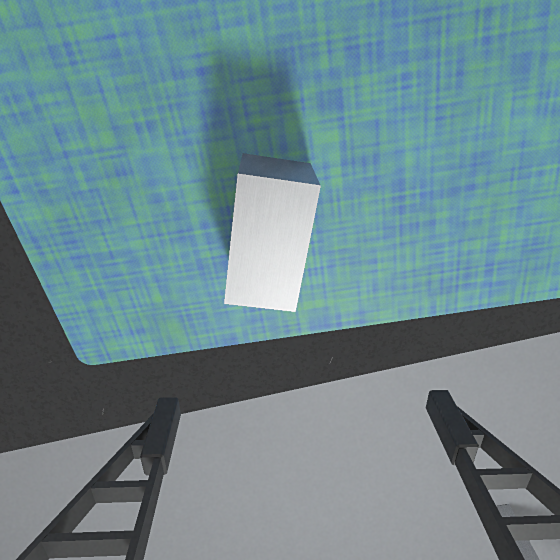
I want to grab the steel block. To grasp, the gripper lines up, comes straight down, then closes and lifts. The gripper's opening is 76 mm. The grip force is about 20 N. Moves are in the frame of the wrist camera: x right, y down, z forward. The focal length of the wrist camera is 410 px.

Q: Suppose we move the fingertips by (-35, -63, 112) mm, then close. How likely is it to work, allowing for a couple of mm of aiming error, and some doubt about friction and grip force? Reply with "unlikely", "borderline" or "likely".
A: unlikely

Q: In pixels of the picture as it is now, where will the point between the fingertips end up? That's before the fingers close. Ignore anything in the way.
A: (232, 236)

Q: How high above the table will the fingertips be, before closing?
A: 31 mm

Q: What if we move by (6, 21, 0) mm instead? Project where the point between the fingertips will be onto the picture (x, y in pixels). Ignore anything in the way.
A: (324, 472)

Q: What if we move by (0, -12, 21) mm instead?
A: (300, 351)

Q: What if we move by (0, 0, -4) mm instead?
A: (305, 406)

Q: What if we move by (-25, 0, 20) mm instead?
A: (229, 386)

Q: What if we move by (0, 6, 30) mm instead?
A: (299, 396)

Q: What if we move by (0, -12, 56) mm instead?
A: (296, 337)

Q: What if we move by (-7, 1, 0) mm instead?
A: (282, 405)

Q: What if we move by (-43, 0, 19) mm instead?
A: (178, 386)
